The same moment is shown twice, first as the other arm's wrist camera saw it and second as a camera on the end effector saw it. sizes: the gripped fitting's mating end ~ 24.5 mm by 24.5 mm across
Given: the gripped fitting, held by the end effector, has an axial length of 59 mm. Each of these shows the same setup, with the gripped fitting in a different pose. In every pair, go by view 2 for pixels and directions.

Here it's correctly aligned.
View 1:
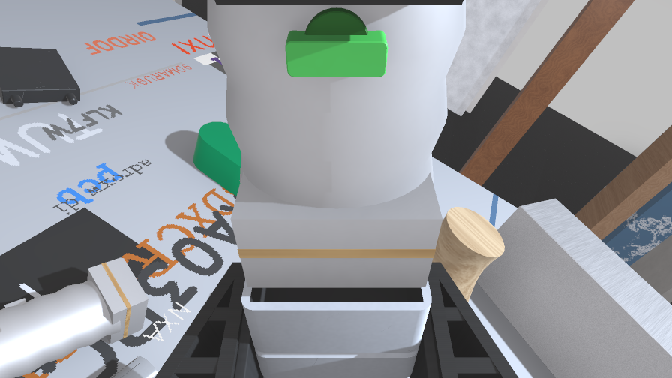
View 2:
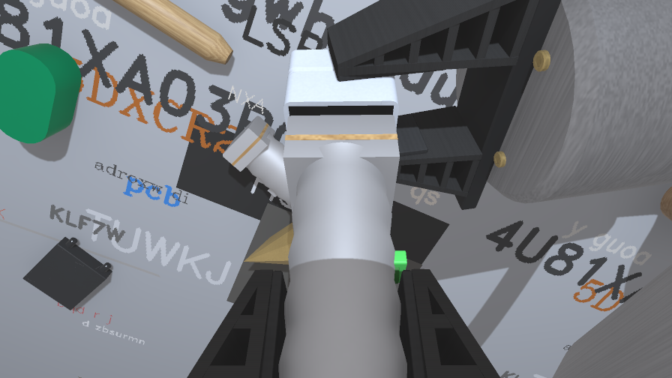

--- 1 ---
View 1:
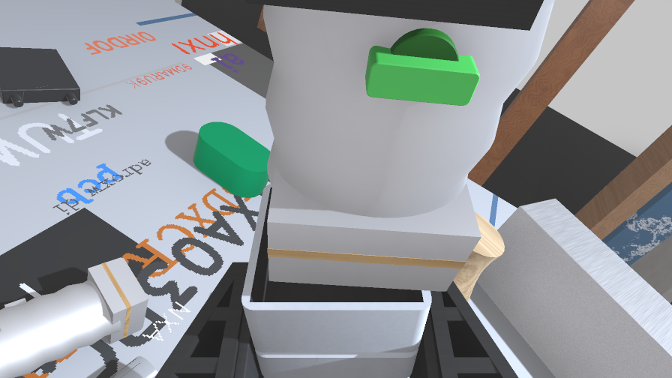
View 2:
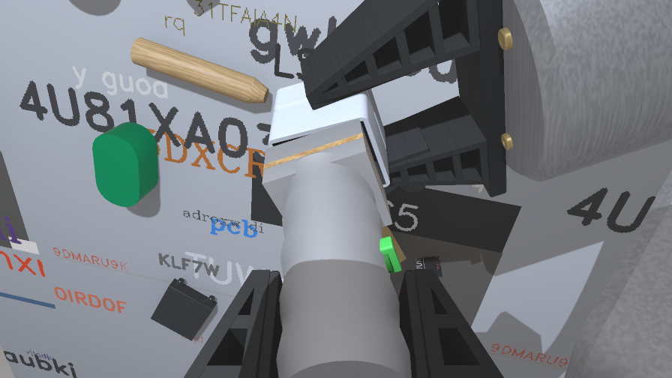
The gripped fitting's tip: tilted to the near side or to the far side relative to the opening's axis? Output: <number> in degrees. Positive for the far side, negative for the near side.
8.2

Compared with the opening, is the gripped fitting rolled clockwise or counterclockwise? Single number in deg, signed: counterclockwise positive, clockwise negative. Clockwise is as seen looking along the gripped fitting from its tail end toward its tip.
0.0

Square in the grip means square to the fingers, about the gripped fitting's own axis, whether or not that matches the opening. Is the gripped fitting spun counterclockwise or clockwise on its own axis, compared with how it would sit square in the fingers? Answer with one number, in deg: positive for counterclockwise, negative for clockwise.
18.0

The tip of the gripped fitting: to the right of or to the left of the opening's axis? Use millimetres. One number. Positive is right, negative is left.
-1.1

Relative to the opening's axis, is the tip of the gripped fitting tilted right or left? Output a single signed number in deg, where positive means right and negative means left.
-4.1

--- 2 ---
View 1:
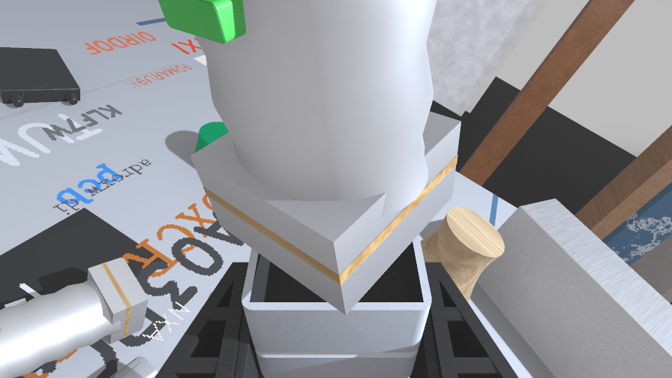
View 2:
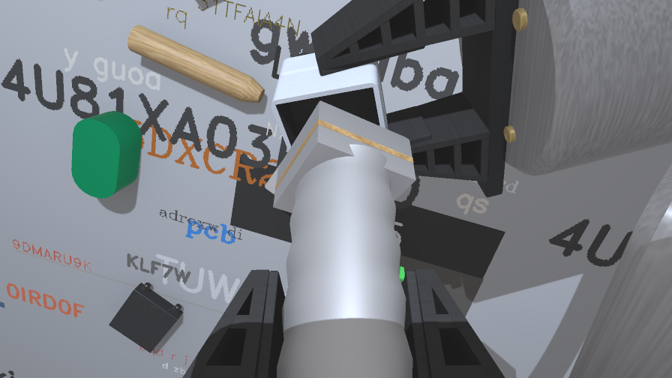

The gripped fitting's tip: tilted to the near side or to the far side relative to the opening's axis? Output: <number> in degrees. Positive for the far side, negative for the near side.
-5.7

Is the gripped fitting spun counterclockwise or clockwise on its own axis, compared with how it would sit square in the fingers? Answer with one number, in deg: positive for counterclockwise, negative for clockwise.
-29.0

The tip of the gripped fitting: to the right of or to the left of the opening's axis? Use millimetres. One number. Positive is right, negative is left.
2.0

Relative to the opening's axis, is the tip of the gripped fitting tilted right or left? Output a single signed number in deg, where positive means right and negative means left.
-2.0

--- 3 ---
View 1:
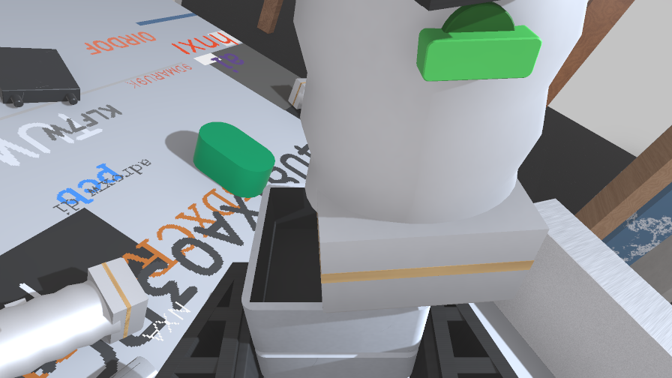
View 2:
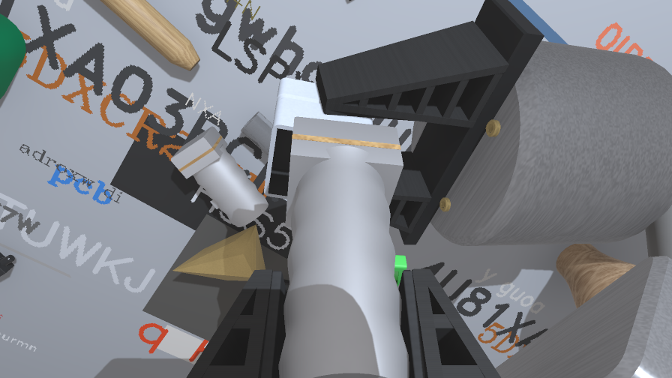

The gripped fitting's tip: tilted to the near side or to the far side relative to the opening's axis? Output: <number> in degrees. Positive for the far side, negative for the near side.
0.0

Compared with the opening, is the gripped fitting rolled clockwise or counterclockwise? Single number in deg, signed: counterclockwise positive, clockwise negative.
4.6

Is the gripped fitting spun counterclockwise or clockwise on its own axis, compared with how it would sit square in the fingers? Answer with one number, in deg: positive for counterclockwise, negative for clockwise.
-8.7

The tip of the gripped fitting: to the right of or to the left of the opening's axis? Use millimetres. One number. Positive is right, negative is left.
6.0

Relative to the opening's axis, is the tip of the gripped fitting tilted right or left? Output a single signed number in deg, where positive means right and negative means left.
0.0

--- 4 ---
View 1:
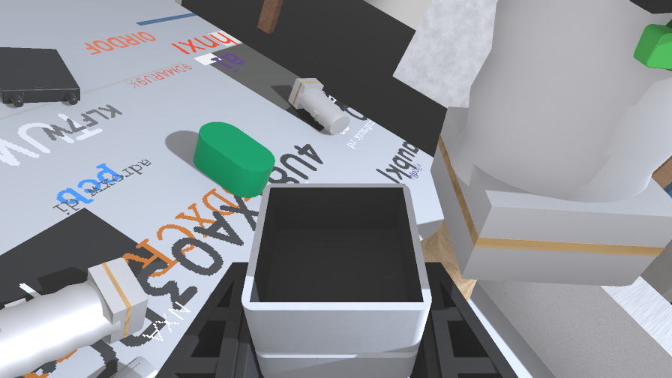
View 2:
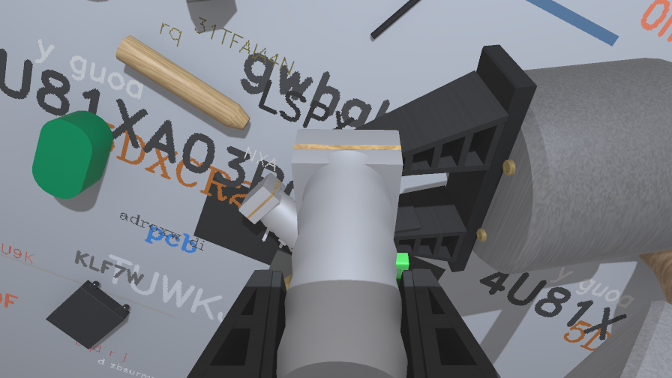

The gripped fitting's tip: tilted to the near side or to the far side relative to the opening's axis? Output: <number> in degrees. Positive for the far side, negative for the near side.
4.4

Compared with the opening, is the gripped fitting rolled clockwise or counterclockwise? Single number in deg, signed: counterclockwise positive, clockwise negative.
0.0

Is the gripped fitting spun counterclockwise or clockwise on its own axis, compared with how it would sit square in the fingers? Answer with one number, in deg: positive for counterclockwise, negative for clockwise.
-0.1

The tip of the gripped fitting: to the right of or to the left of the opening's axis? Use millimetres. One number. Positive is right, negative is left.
-0.4

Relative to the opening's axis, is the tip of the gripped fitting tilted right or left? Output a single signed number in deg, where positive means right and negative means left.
1.9

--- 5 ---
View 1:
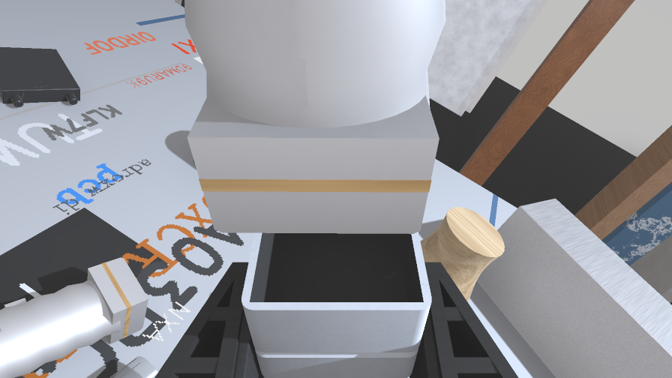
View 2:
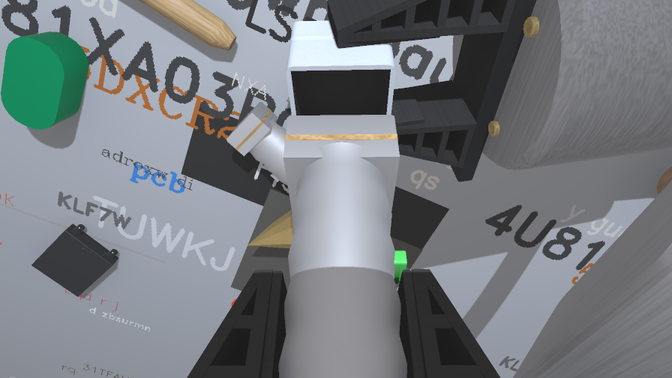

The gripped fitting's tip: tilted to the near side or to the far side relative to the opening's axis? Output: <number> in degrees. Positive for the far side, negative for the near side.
0.0

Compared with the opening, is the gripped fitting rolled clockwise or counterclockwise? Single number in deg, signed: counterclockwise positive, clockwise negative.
-0.4

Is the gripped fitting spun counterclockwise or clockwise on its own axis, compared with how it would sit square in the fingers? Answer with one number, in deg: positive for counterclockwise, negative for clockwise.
0.0

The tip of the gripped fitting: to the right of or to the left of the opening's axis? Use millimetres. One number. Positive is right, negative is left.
-0.1

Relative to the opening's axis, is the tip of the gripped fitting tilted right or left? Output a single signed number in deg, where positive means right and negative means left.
0.0
